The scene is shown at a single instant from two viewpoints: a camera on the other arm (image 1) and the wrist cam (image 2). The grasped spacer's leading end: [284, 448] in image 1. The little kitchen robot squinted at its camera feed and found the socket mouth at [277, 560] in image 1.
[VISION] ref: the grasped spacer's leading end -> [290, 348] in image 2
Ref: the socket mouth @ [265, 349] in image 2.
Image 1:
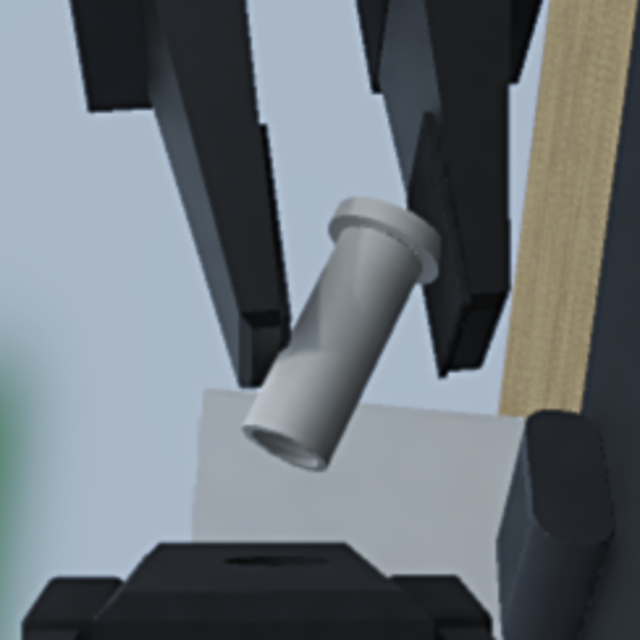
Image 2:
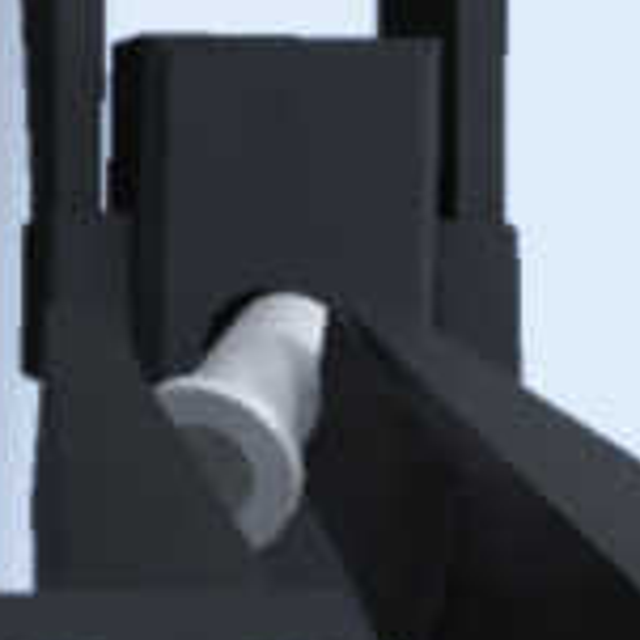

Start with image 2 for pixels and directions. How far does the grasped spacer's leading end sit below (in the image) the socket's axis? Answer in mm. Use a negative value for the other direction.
-1.3

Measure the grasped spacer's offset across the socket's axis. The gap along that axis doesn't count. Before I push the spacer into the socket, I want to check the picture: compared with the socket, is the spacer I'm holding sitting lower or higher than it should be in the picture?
higher

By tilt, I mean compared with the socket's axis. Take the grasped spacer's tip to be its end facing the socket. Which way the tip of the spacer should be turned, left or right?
It should be turned to the left.

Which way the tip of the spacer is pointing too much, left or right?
It points too much to the right.

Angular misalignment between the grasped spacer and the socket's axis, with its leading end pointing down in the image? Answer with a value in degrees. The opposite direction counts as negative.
-13

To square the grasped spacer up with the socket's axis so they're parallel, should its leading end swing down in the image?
yes
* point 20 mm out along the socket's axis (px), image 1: [277, 323]
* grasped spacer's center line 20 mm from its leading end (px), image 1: [381, 252]
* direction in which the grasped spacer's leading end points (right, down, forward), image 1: [-0.43, 0.84, -0.33]
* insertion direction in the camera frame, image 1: [0.00, 1.00, -0.08]
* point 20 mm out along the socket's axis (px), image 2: [340, 389]
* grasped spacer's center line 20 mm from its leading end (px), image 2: [212, 458]
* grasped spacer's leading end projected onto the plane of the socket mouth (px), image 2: [259, 332]
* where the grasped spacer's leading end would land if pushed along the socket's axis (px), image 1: [284, 562]
